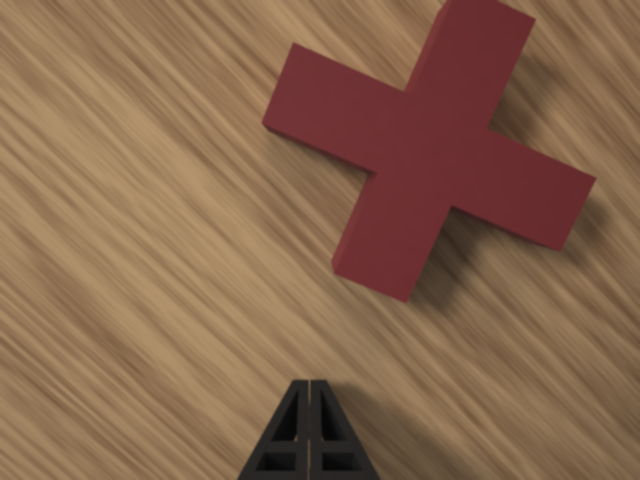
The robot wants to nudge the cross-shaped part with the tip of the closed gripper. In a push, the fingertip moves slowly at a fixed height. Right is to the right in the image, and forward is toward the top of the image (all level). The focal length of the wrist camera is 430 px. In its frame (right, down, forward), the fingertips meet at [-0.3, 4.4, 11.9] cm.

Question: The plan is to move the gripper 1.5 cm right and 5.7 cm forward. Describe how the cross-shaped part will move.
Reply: It slides, and turns clockwise by about 15° (seen from above).
